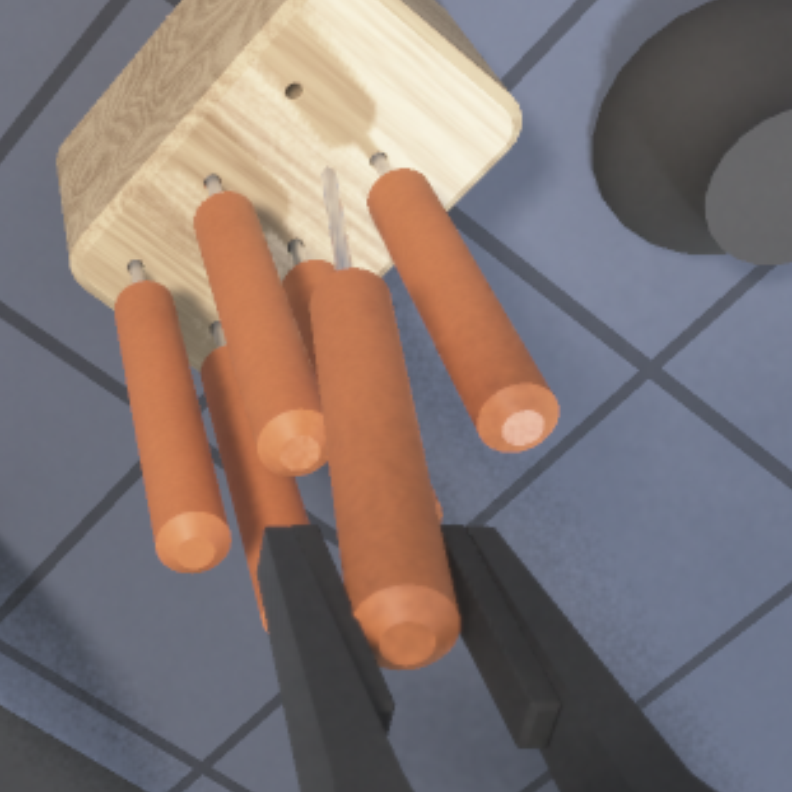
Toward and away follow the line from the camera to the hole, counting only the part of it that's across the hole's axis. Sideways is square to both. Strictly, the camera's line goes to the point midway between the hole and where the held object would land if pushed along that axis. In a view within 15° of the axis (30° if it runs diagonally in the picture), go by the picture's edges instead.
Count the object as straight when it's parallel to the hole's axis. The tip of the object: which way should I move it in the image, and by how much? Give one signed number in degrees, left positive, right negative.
5°
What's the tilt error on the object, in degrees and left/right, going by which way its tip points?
5° right
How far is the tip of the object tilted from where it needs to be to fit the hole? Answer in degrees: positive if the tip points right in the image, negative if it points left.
+5°
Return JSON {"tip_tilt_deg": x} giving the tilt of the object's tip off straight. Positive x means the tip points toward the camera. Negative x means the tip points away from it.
{"tip_tilt_deg": -4}
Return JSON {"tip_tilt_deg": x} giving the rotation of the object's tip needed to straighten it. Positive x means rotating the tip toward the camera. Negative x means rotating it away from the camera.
{"tip_tilt_deg": 4}
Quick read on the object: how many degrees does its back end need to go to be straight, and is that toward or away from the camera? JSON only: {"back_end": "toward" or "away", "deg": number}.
{"back_end": "away", "deg": 4}
